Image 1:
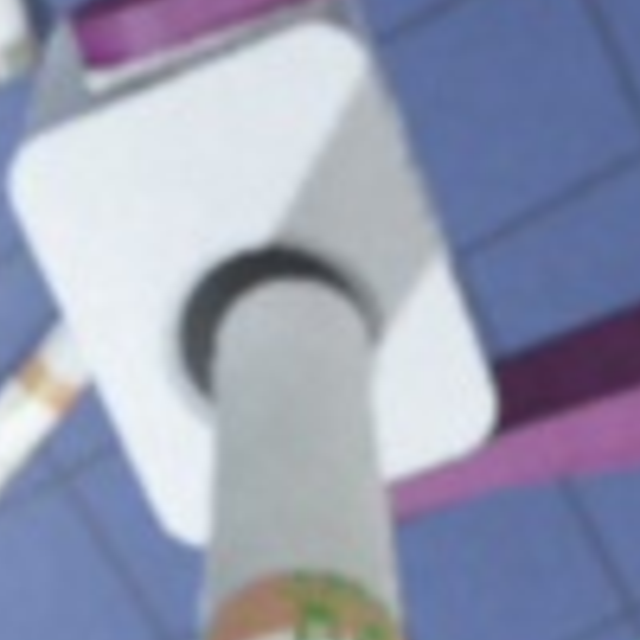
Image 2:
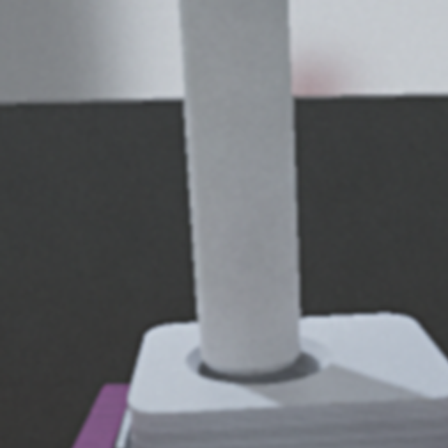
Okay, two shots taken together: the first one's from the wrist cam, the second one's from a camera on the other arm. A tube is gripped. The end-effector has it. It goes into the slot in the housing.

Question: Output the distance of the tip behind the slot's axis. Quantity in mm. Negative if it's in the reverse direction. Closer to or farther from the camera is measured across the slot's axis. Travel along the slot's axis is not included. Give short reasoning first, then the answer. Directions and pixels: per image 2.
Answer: Image 2: tip at (251, 358), slot at (258, 356)
Image 1: tip at (292, 348), slot at (272, 342)
Let g be the gap along the axis, d the offset away from image 2's camera, and s the offset to the right in image 2
s ≈ -1.0 mm
In image 2 it looks -0.2 mm out along the axis: 0.93 g + 0.36 d = -0.2
In image 1 it looks 1.7 mm across the axis (right is positive): -0.96 d - 0.28 s = 1.7
Solving: g = 0.4 mm, d = -1.5 mm
Answer: -1.5
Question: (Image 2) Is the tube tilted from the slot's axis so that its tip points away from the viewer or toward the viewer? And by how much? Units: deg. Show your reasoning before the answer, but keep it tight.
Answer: If it were straight, the tube would be seen about 69° from end-on
It's seen about 71° from end-on
Its tail end leans 71 - 69 = 2° away from the viewer, so its tip points toward the viewer
Answer: toward, 2°
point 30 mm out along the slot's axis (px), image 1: (281, 480)
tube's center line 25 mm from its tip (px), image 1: (295, 466)
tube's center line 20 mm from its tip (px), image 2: (243, 210)
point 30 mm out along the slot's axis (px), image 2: (250, 133)
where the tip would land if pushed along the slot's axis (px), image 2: (251, 360)
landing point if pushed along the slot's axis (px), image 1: (292, 347)
